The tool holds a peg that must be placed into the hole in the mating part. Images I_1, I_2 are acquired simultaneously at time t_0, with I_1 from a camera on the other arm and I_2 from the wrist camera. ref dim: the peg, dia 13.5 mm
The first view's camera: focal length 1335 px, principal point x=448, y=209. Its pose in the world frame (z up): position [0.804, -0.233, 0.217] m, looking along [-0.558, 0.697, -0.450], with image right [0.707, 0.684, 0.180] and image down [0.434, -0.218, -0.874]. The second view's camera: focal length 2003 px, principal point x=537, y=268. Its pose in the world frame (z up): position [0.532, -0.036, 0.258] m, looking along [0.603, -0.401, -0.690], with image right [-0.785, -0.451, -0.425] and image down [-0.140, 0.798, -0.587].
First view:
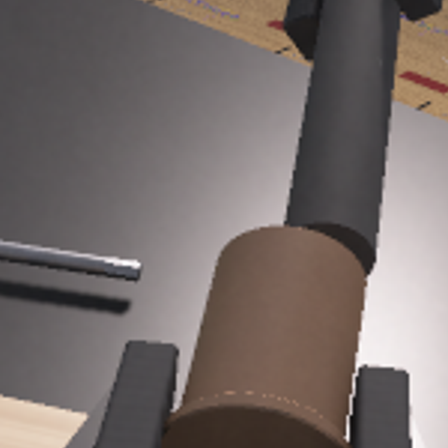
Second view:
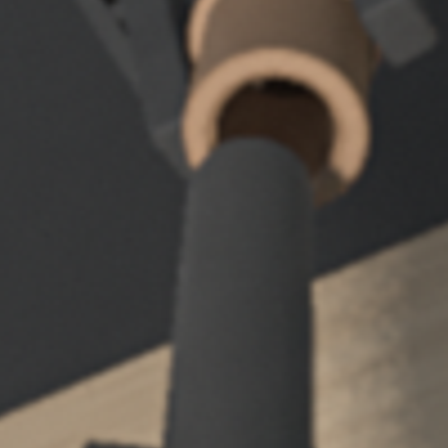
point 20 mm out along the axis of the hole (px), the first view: x=311, y=175
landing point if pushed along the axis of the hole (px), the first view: x=321, y=292
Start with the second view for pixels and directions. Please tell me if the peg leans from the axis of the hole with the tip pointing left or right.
left
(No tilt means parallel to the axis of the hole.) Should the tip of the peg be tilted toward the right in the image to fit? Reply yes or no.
yes
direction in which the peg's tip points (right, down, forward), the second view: [-0.11, -0.47, 0.88]
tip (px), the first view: x=327, y=257
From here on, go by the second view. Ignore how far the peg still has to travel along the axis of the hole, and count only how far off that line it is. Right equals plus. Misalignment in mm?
-2 mm
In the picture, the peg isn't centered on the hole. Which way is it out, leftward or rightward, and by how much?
Leftward, 2 mm
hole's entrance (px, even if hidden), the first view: x=291, y=276
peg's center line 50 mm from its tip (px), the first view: x=357, y=42
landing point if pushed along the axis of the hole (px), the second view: x=254, y=168
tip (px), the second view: x=251, y=194
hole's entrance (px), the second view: x=275, y=135
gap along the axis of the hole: 7 mm
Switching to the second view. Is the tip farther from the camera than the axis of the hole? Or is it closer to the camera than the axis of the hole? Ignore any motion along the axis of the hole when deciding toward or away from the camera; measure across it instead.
farther
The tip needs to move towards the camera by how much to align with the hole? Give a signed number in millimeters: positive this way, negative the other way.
4
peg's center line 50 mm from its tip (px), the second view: x=239, y=441
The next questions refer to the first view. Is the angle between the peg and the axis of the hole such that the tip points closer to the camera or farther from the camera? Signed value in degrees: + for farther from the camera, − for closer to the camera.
-1
